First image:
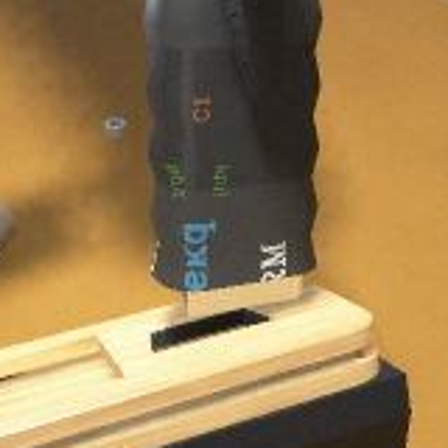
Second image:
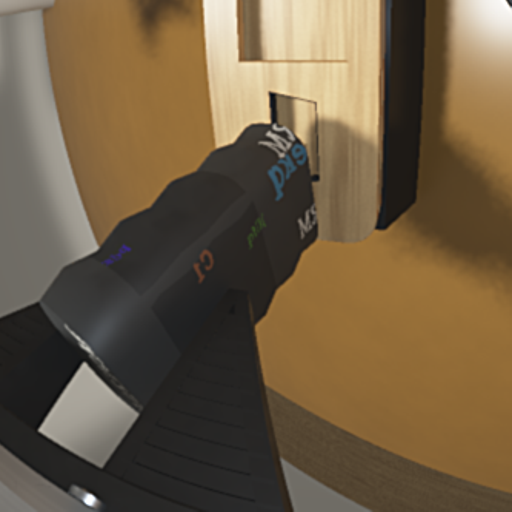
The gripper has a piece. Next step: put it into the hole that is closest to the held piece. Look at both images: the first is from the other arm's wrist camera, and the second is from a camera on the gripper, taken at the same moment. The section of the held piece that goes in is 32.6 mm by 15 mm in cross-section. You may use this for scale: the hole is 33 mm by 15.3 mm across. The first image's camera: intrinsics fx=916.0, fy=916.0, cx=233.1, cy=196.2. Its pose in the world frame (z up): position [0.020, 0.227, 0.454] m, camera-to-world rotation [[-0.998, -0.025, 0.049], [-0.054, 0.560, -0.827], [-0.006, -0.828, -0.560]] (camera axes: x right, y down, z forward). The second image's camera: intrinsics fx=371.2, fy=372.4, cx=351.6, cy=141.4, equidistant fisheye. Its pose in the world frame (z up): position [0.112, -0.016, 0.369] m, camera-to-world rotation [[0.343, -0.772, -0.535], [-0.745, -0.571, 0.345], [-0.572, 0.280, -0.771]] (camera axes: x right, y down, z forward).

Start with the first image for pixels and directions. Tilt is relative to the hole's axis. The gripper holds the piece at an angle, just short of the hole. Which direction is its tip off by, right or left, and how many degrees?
Left, 8 degrees
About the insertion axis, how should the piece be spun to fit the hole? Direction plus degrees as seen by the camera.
CW 2°
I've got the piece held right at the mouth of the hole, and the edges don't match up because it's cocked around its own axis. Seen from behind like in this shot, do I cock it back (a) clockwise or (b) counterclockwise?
a
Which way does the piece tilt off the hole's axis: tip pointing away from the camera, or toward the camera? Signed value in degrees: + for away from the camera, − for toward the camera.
+7
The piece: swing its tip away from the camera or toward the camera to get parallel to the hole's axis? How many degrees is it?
7° toward
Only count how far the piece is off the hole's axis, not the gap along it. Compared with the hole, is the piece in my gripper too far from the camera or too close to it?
It's too far from the camera.
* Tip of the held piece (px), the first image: (234, 297)
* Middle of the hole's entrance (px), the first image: (205, 327)
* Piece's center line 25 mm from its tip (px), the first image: (234, 211)
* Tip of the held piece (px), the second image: (292, 175)
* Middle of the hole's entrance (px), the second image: (294, 141)
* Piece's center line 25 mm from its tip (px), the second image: (251, 218)
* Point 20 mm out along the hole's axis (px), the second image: (272, 164)
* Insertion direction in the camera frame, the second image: [0.18, -0.33, 0.92]
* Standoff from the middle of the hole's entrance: 6 mm
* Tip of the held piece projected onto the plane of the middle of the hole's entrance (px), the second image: (297, 168)
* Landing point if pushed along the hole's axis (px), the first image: (238, 318)
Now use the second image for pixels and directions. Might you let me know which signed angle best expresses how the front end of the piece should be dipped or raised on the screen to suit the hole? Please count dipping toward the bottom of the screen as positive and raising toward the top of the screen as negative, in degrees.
+6°
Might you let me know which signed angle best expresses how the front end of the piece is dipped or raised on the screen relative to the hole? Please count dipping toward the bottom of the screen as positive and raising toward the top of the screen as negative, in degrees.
-6°
